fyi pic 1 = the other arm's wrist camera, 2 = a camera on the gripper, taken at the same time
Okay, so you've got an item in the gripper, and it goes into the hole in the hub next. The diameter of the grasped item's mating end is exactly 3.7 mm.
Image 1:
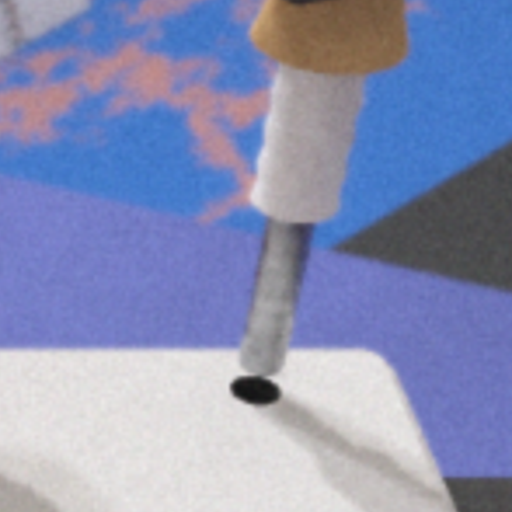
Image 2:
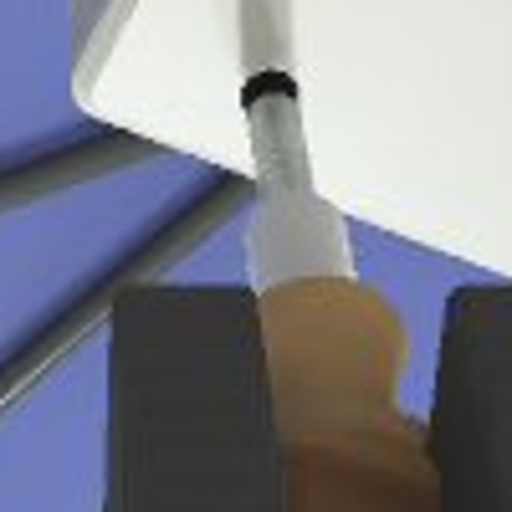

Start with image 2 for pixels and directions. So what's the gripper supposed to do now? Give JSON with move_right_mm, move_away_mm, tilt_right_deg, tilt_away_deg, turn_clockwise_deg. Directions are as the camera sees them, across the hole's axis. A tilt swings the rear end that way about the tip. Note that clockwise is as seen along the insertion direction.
{"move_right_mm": 0.0, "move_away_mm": 0.0, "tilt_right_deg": 0, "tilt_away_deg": 0, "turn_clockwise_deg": 0}
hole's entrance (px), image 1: (255, 390)
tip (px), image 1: (260, 363)
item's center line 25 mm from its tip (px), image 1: (322, 69)
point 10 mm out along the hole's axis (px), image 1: (277, 284)
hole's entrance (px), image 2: (269, 96)
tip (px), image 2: (273, 116)
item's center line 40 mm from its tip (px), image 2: (339, 488)
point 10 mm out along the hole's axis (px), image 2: (283, 173)
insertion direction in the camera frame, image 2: [0.01, -0.60, 0.80]
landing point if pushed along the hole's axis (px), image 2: (269, 96)
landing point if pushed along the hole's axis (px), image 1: (255, 390)
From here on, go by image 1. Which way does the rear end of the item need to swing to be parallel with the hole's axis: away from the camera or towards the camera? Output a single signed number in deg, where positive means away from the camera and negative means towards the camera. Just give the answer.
0
